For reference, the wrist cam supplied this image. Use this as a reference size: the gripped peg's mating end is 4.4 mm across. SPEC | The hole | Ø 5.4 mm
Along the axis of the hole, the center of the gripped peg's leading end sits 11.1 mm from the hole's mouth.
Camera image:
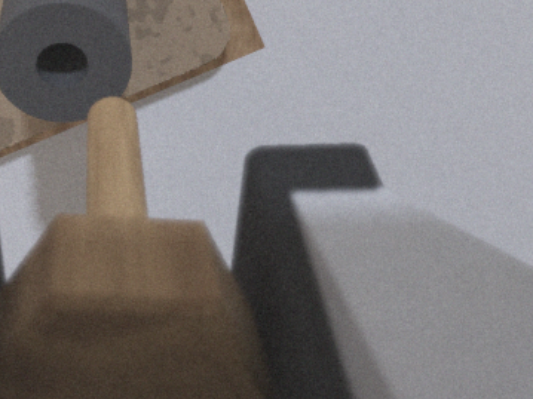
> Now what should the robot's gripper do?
Swing the gripped peg's back end 9° away from the camera, pivoting on its leading end. Shift the gripped peg 4.8 mm left and 1.1 mm away from the camera. Then guide it straight in.
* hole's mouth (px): x=62, y=65
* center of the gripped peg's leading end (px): x=112, y=119
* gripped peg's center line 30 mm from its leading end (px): x=124, y=370
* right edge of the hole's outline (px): x=88, y=65
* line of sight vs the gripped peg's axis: 27°
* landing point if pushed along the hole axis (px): x=109, y=56
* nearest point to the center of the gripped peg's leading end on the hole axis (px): x=59, y=129
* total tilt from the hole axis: 9°
